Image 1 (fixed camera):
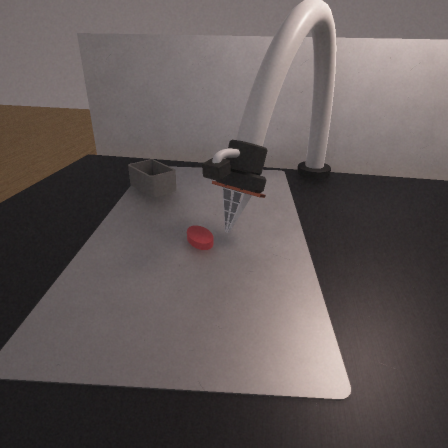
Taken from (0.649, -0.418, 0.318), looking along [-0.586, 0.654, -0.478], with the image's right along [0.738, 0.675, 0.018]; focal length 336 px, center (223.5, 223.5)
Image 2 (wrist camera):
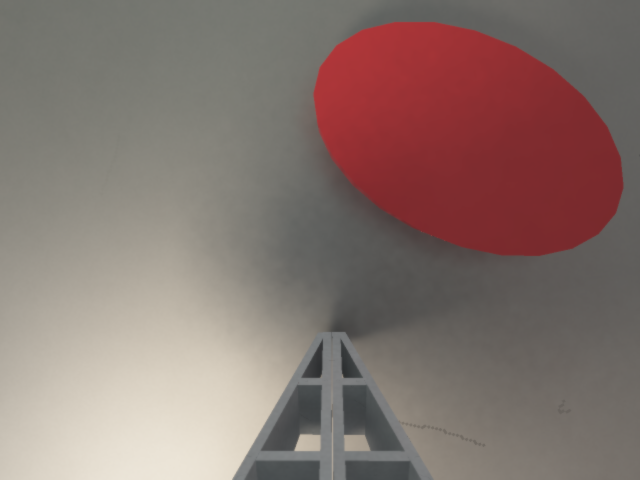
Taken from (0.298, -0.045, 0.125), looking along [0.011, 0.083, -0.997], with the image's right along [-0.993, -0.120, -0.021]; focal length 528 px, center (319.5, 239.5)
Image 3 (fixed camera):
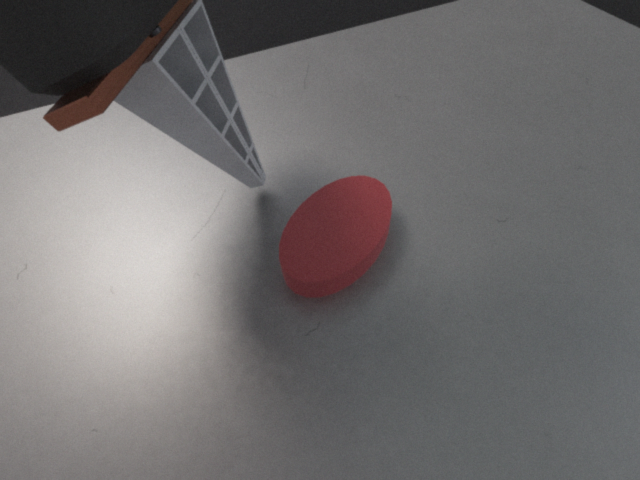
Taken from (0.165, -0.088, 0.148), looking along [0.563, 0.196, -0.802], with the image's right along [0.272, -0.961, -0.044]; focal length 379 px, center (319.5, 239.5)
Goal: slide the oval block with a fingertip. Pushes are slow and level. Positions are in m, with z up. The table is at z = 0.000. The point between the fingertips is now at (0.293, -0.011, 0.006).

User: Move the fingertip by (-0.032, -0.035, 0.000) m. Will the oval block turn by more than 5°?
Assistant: Yes.
